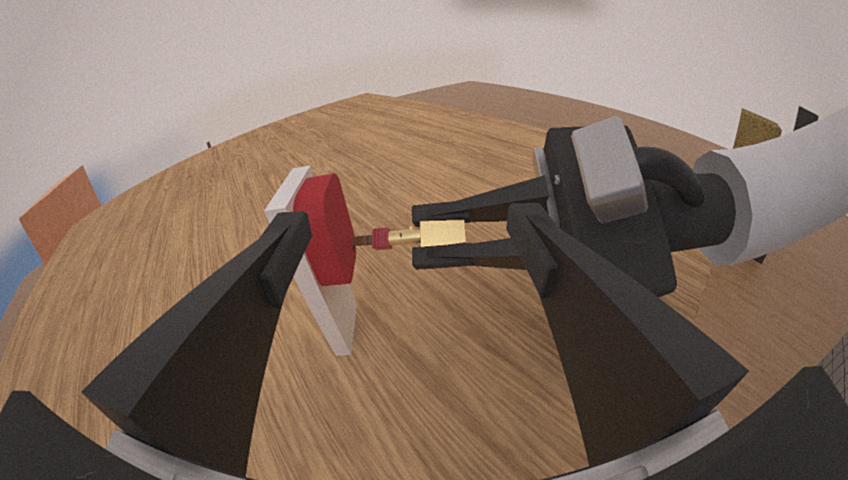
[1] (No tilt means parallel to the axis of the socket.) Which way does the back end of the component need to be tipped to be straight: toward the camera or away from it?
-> The back end needs to be tipped away from the camera.
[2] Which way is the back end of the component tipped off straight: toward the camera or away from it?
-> The back end is tipped toward the camera.
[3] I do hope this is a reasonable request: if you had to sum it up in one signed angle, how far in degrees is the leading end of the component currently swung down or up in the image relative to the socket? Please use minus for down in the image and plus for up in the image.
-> +2°
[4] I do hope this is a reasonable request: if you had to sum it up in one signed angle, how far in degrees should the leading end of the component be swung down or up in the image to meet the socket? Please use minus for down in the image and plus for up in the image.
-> -2°
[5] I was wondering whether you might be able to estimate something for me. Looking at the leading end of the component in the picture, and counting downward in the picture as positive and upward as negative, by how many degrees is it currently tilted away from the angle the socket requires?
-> -2°
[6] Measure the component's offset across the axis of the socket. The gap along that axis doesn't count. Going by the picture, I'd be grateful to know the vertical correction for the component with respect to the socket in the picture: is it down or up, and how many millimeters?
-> Down, 3 mm
